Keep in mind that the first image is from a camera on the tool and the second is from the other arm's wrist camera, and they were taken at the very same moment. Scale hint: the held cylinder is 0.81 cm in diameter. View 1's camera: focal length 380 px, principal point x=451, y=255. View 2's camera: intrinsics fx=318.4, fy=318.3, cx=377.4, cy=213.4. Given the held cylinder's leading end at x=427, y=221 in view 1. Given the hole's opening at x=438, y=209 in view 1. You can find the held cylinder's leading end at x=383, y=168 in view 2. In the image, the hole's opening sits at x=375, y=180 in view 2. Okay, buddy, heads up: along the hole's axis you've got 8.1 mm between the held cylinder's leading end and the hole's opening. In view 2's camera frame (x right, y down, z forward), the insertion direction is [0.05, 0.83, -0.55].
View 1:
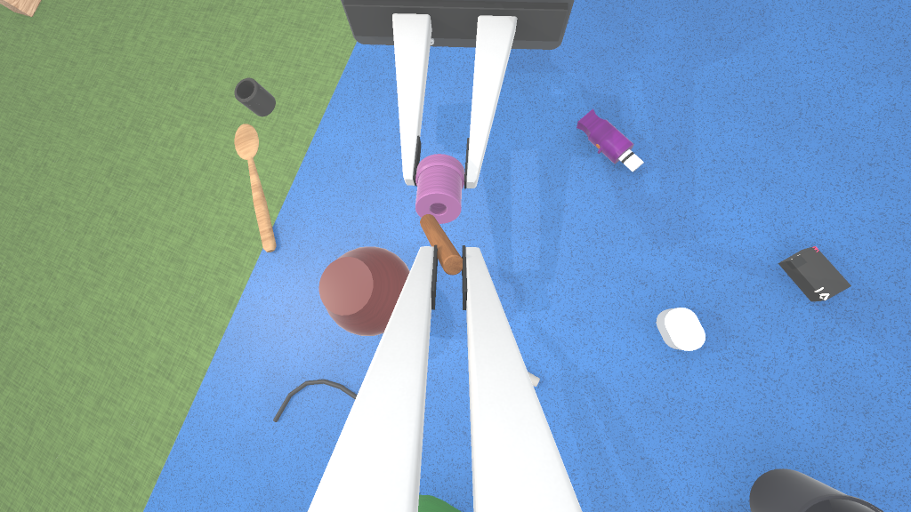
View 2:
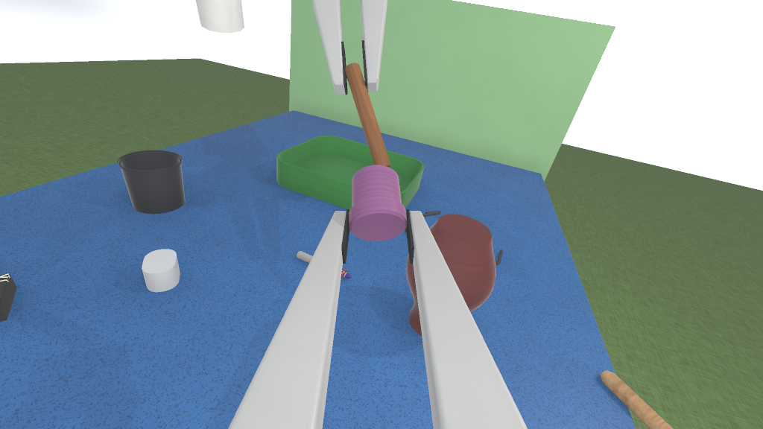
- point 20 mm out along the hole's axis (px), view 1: x=436, y=240
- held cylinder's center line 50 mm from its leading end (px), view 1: x=450, y=260
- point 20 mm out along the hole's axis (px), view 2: x=373, y=151
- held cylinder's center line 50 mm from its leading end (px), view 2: x=354, y=76
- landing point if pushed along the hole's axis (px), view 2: x=384, y=180
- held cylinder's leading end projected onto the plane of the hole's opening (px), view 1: x=428, y=209

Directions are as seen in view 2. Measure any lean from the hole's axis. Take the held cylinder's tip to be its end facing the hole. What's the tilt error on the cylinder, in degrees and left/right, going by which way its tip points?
13° right

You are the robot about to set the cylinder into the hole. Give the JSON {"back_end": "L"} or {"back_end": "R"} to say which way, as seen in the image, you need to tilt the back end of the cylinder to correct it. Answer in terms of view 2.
{"back_end": "R"}

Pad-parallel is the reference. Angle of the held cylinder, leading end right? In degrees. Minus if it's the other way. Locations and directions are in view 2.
+13

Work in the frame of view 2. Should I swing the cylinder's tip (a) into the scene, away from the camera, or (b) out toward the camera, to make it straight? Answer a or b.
b

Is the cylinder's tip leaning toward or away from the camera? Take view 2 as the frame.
It's leaning away from the camera.

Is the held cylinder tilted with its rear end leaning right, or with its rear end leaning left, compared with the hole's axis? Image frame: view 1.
right

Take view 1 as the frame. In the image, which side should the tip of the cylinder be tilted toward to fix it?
Right

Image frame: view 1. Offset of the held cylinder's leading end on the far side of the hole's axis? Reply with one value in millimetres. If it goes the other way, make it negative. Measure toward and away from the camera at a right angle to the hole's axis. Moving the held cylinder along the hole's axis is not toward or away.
+0.8
